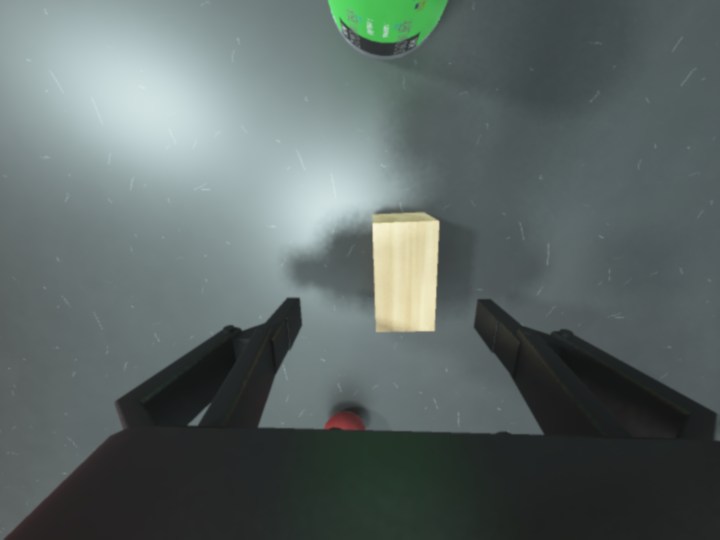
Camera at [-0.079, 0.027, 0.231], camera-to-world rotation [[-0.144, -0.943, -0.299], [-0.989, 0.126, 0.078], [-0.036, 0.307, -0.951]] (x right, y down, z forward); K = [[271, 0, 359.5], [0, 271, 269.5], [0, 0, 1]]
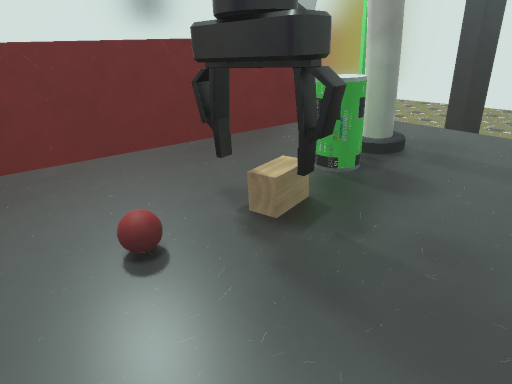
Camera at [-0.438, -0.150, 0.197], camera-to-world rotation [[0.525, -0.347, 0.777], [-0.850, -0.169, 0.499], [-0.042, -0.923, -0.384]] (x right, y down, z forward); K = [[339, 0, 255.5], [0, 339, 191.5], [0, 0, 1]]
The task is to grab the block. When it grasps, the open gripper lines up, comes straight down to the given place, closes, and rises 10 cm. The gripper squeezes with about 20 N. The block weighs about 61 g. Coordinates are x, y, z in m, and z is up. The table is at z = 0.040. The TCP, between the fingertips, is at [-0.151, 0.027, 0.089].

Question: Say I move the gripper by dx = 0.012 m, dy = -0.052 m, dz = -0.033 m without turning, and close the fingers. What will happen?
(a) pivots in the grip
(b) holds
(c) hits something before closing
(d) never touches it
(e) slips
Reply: c

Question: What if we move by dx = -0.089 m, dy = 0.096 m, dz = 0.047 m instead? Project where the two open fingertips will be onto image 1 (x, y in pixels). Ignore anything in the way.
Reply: [142, 517] and [325, 524]

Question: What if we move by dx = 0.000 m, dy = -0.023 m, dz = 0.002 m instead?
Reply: [339, 308] and [518, 310]

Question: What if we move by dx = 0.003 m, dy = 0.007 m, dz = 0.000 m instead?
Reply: [287, 307] and [461, 309]

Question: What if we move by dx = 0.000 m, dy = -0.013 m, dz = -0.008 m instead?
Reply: [325, 303] and [492, 304]
